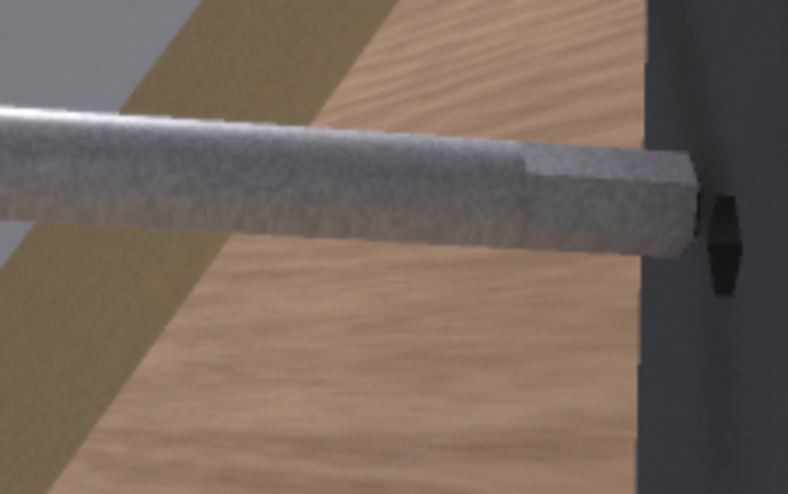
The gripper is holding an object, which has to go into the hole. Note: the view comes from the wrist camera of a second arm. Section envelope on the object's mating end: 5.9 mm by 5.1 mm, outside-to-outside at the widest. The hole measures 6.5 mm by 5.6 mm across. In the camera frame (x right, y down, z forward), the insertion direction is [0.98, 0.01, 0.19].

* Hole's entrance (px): (724, 246)
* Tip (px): (689, 205)
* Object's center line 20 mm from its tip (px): (332, 183)
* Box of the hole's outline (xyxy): [707, 194, 742, 299]
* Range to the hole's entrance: 12.1 cm
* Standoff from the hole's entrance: 1.4 mm
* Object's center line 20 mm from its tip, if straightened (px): (331, 201)
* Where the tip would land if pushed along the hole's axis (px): (713, 206)
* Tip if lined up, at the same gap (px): (699, 246)

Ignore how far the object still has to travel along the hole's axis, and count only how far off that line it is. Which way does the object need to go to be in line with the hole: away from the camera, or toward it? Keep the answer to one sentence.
It needs to go toward the camera.

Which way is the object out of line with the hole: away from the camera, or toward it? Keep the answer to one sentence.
It is out of line away from the camera.

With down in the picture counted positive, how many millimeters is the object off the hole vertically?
-2.2 mm

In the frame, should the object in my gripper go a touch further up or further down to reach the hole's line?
down
